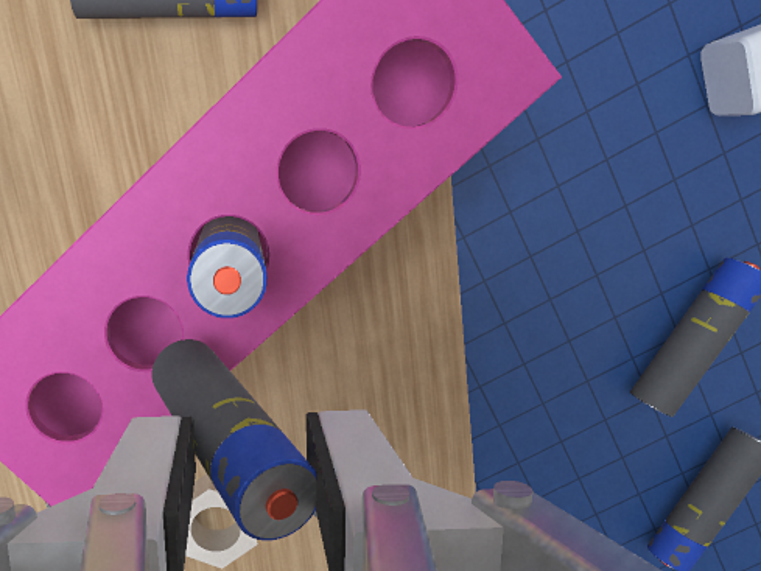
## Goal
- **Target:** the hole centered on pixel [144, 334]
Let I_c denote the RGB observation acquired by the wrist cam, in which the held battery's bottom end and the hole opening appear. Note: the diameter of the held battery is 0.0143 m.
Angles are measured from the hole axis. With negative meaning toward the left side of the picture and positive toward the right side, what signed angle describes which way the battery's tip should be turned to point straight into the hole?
+21°
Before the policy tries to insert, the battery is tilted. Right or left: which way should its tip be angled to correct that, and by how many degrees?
Right, 21 degrees
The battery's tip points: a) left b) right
a
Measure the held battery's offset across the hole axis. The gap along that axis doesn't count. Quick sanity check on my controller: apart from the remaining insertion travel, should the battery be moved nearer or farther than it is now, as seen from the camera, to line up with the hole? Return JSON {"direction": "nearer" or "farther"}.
{"direction": "nearer"}
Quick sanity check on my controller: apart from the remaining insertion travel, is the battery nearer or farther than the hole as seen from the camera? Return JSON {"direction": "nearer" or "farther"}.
{"direction": "farther"}
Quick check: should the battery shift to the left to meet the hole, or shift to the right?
It should shift to the left.
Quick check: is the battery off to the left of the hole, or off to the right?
It's off to the right.
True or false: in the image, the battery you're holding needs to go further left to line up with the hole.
True
